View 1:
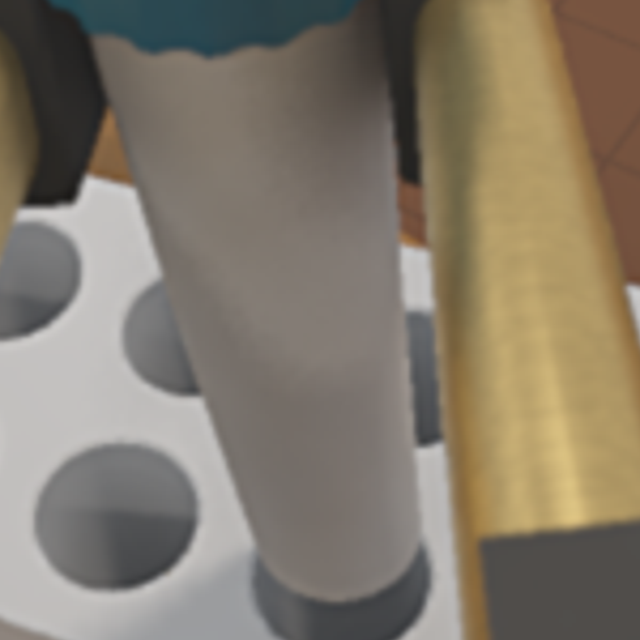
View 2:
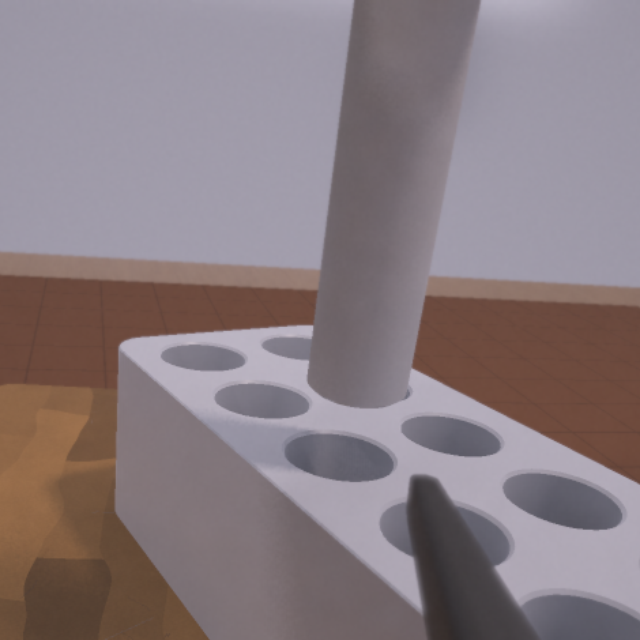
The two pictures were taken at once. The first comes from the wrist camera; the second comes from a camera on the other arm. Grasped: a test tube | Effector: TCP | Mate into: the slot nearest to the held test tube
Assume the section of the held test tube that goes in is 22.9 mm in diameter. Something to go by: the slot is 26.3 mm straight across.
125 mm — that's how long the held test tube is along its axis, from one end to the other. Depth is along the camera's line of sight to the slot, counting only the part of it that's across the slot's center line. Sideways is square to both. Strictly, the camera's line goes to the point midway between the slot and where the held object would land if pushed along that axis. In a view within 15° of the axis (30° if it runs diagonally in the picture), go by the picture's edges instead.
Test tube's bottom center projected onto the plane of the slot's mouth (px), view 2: (345, 456)
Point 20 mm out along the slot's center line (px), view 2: (351, 375)
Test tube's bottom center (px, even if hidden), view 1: (337, 526)
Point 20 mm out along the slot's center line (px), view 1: (322, 519)
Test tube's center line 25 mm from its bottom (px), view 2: (372, 282)
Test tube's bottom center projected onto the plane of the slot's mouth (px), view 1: (352, 574)
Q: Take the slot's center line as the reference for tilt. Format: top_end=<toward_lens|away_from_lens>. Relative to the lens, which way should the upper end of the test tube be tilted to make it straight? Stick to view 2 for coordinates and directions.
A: top_end=away_from_lens
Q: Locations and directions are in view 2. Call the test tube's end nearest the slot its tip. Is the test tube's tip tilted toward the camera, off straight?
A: No.
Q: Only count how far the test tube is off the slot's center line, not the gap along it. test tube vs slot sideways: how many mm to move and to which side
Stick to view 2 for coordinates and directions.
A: 1.5 mm, left
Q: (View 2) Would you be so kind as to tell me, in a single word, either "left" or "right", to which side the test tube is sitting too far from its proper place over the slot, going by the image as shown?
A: right
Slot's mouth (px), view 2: (339, 453)
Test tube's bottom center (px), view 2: (356, 388)
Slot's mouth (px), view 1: (340, 576)
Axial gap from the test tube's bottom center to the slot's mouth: 17.4 mm
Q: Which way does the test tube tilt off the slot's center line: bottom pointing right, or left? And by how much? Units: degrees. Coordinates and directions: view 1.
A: Left, 1.4°
